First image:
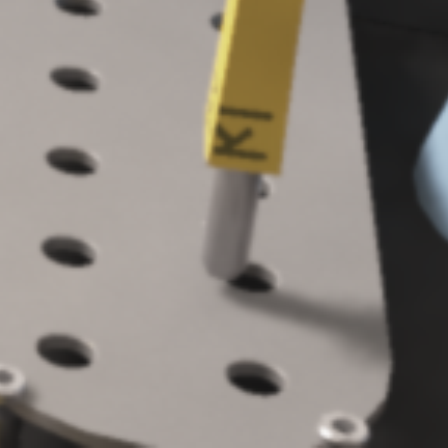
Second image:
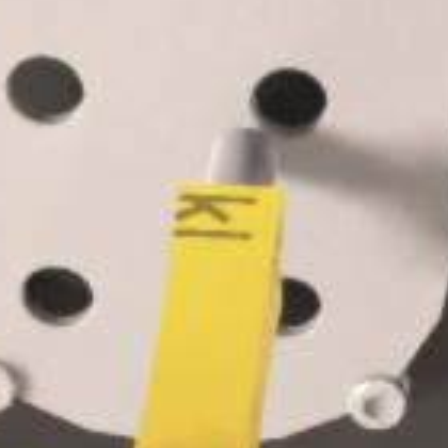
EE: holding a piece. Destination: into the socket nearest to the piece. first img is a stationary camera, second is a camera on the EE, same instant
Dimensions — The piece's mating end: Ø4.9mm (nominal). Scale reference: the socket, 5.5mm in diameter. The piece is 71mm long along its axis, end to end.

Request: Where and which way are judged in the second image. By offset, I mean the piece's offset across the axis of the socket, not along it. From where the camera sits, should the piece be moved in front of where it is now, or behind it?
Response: in front
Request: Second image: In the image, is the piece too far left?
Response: Yes
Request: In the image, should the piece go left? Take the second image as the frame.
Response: No
